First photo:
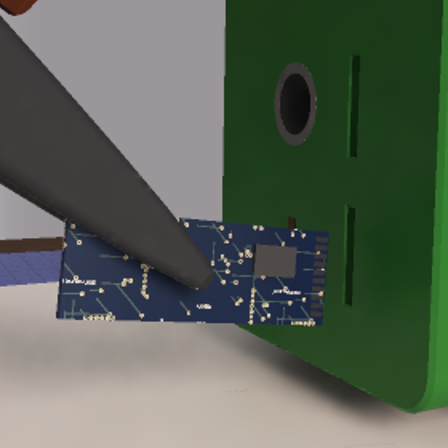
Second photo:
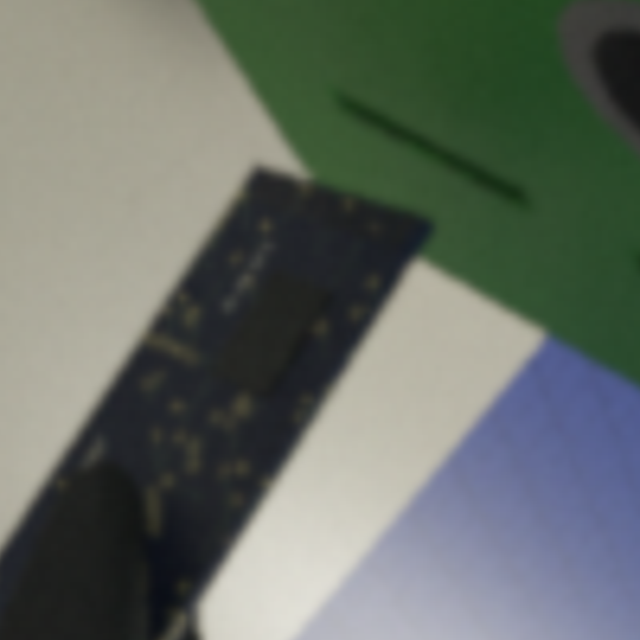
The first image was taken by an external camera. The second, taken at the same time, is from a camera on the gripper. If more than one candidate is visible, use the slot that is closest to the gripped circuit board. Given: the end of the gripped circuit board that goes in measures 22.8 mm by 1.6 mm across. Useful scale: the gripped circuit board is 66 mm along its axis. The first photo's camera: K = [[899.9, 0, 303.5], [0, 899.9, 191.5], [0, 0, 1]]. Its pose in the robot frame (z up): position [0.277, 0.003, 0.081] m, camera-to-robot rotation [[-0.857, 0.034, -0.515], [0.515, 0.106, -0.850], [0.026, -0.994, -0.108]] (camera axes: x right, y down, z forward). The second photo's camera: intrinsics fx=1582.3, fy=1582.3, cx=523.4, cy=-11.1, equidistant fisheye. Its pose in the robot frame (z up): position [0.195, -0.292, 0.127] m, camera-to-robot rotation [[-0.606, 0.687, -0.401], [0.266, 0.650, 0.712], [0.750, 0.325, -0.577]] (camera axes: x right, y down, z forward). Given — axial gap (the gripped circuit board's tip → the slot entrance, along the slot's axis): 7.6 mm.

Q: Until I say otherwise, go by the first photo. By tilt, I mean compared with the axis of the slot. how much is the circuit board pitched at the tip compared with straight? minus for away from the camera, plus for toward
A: -4°
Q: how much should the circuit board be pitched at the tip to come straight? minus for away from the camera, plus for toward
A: +4°
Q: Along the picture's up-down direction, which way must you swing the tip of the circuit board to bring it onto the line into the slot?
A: Upward
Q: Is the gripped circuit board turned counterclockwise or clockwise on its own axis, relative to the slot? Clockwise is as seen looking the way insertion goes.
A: counterclockwise
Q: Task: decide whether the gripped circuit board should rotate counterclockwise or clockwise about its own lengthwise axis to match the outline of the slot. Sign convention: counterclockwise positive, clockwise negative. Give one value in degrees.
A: -7
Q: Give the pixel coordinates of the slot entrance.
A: (348, 256)
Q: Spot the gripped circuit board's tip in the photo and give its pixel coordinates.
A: (324, 278)
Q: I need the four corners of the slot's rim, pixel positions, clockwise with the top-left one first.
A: (346, 206), (354, 208), (350, 306), (343, 303)
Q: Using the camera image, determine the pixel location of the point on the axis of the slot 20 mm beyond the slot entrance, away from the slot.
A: (278, 262)
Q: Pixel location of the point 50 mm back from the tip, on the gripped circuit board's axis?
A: (135, 267)
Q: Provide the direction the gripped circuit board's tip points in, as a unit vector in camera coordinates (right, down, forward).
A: [0.82, 0.10, 0.56]
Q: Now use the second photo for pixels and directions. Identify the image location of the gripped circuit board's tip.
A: (342, 192)
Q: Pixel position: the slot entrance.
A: (426, 148)
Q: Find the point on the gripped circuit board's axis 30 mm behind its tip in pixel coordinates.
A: (169, 461)
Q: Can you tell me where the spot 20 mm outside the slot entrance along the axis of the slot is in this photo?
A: (287, 308)
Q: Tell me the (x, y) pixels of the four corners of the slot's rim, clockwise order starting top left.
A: (330, 89), (520, 190), (531, 212), (342, 110)
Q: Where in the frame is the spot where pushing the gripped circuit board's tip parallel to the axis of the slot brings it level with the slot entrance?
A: (393, 134)
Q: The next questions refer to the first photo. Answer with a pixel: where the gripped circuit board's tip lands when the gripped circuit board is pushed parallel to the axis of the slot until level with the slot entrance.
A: (349, 276)
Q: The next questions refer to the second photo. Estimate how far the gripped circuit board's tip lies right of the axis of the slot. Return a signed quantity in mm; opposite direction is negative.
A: -3
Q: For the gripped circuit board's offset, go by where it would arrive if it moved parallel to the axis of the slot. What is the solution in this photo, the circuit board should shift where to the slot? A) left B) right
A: B
